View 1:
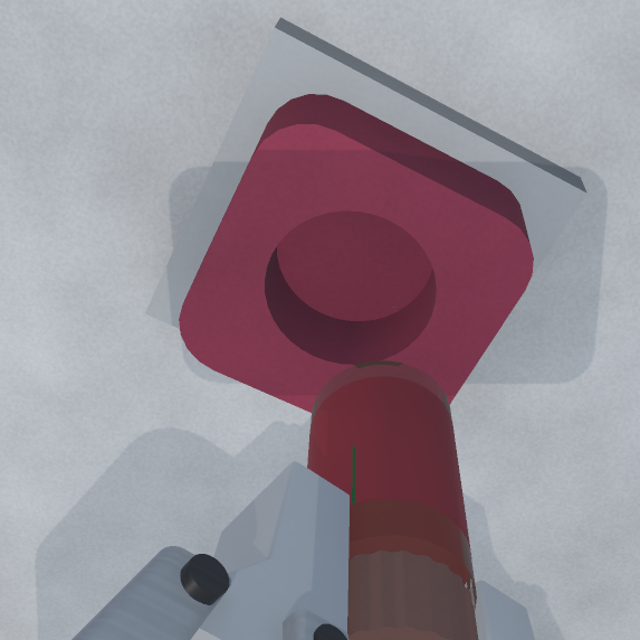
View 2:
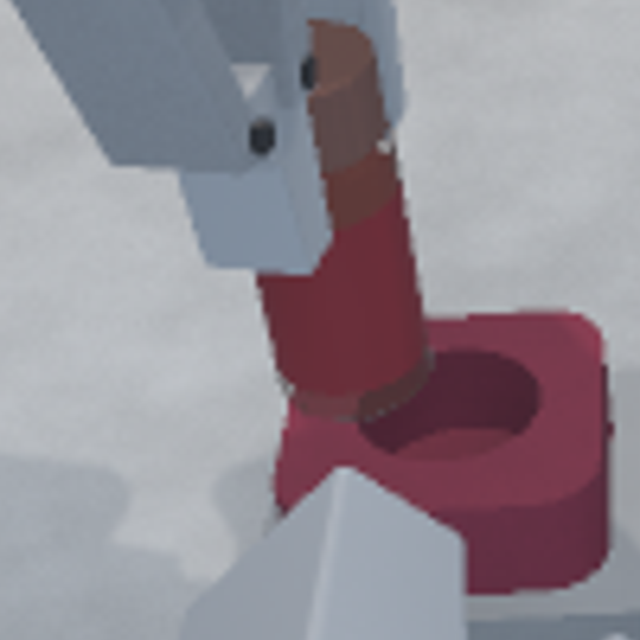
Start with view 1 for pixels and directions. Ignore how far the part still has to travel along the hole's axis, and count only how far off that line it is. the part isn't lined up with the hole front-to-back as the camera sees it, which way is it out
back, away from the camera

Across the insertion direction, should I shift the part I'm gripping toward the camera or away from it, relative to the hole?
I should shift it toward the camera.

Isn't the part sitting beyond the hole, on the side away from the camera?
Yes

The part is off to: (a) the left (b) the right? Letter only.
b

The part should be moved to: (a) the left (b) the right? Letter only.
a

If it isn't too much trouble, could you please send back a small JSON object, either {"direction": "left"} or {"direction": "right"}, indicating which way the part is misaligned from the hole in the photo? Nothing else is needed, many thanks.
{"direction": "right"}

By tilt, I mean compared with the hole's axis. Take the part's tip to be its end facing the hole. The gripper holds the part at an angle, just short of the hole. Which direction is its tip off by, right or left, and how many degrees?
Left, 3 degrees

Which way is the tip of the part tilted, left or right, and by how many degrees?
Left, 3 degrees
